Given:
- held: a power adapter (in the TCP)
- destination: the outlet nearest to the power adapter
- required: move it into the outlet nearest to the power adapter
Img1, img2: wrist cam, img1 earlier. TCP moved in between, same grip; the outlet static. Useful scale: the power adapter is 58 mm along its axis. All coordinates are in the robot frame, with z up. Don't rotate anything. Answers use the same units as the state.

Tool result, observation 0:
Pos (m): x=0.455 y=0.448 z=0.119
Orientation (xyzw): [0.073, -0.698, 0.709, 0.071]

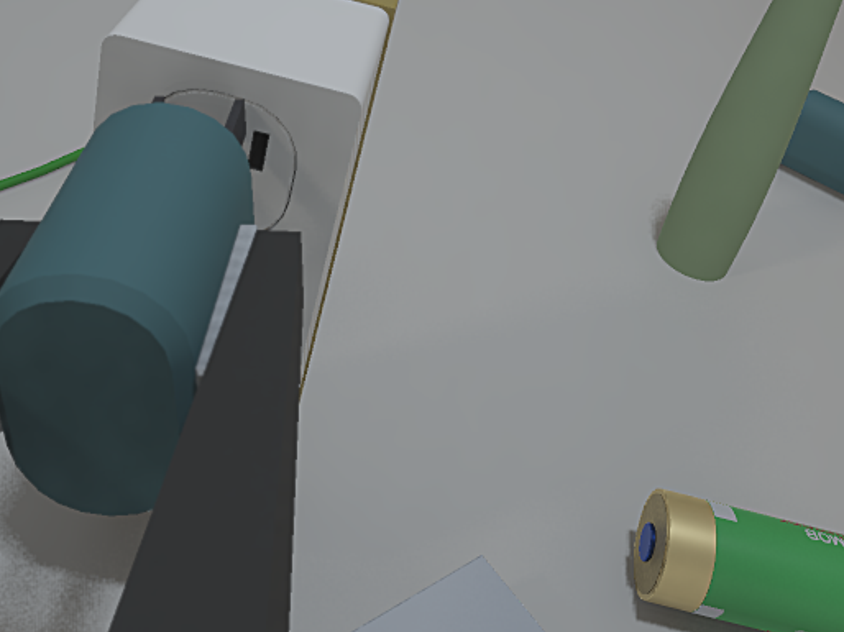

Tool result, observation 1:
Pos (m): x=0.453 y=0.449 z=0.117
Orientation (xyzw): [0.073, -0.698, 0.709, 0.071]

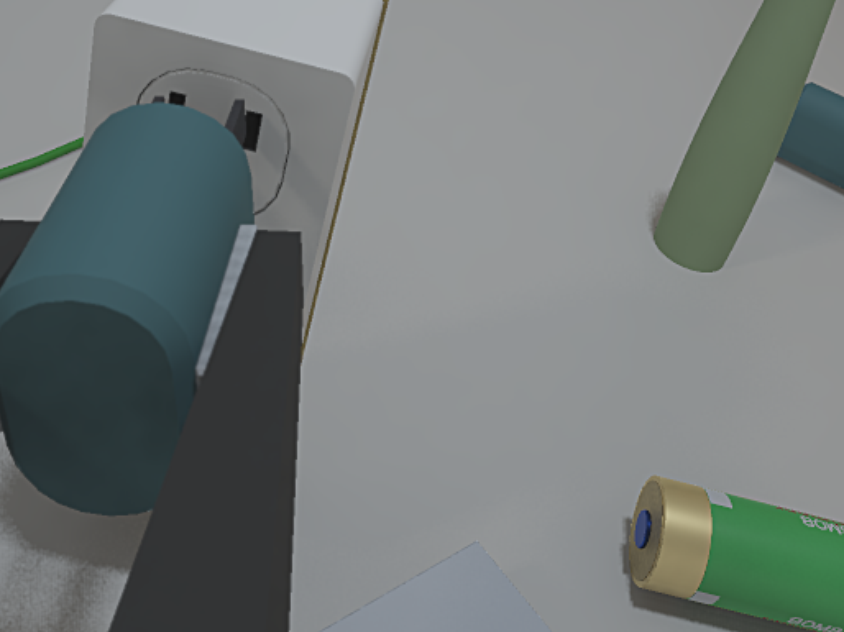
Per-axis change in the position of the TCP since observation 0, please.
x=-0.002 y=0.001 z=-0.002
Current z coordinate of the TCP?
0.117
